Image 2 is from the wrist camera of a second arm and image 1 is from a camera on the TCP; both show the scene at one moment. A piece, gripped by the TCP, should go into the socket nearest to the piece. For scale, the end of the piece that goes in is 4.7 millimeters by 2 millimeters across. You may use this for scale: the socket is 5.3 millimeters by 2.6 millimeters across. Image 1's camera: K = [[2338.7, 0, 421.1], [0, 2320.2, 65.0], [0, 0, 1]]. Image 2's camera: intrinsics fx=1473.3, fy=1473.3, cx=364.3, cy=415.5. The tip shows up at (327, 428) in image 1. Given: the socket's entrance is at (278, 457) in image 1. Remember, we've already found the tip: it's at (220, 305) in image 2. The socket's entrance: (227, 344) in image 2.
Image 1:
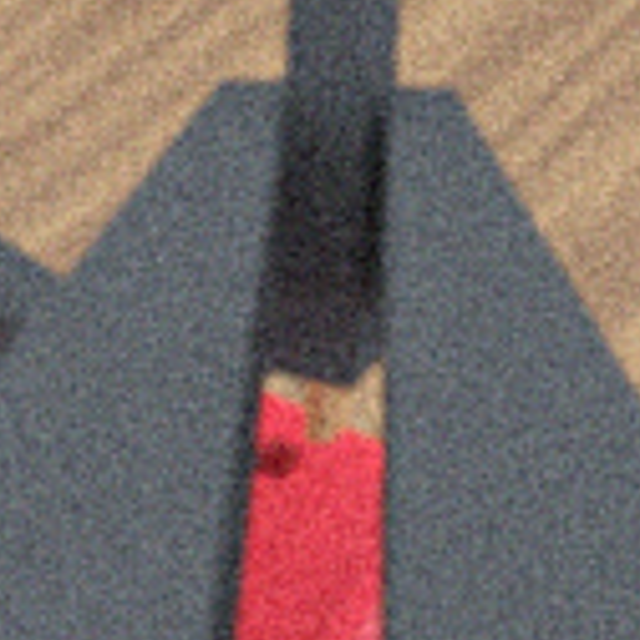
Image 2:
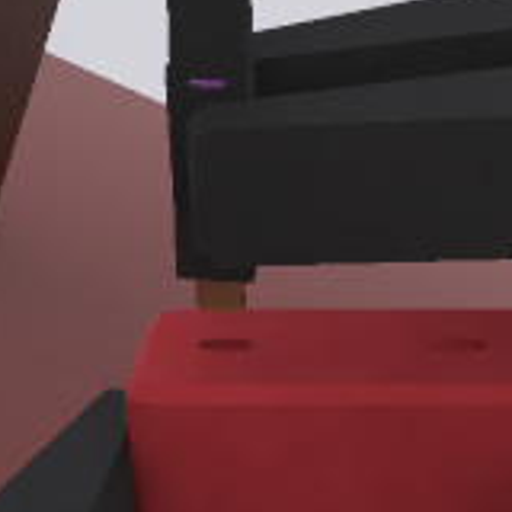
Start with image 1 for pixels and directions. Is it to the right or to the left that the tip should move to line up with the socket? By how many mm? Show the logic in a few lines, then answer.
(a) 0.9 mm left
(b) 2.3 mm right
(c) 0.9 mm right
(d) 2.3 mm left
Tip at (327, 428), socket at (278, 457)
Gap along the axis ≈ 3.0 mm
Pushed straight in, it lands at (313, 466)
Its miss has a component of 36.5 px to the right
Scale that way ≈ 15.55 px/mm
Offset = 36.5 / 15.55 = 2.3 mm
So: d
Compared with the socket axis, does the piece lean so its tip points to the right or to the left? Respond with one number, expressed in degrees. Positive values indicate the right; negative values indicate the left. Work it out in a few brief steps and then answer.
Tip at (327, 428)
20 mm back along its center line: (339, 137)
If it were straight, that would be at (426, 157)
The difference has a component of 89.0 px to the left
At about 16.36 px/mm, that's 89.0 / 16.36 = 5.4 mm
Its rear end leans asin(5.4 / 20) = 16° that way, so its tip points to the right
So: +16
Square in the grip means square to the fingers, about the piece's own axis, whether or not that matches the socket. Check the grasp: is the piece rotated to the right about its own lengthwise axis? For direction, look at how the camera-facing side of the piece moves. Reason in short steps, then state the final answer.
Across its tip, its midline runs from (313, 425) to (342, 431)
Square in the fingers, that would run from (312, 427) to (343, 429)
So it's rolled about 19° to the left
So: no
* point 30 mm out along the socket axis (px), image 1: (425, 45)
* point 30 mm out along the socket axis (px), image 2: (213, 15)
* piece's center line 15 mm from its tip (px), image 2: (215, 166)
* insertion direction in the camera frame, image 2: [0.00, 0.90, 0.43]
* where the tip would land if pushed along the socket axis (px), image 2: (222, 334)
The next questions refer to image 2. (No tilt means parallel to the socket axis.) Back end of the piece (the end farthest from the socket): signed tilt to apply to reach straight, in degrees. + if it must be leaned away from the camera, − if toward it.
16°
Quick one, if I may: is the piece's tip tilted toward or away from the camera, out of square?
Away
